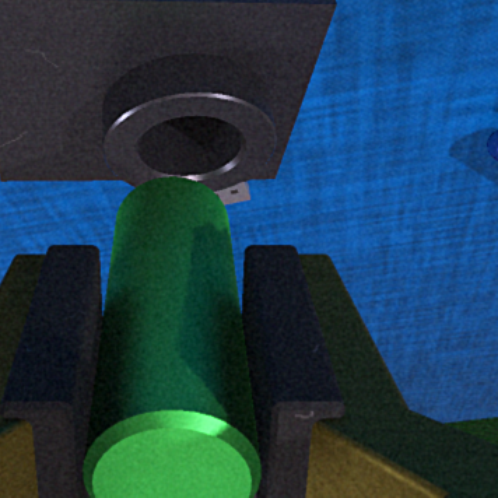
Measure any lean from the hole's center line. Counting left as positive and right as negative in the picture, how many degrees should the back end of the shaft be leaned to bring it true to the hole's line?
-2°
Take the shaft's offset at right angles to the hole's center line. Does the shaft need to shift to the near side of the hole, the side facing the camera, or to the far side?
far
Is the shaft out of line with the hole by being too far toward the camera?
Yes
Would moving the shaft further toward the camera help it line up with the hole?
No
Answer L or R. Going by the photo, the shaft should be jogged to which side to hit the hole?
R
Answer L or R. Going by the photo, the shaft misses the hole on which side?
L
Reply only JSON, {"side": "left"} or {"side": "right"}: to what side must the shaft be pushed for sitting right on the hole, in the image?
{"side": "right"}
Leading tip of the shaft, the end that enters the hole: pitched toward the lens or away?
Away
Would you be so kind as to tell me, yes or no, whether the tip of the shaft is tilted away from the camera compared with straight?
Yes
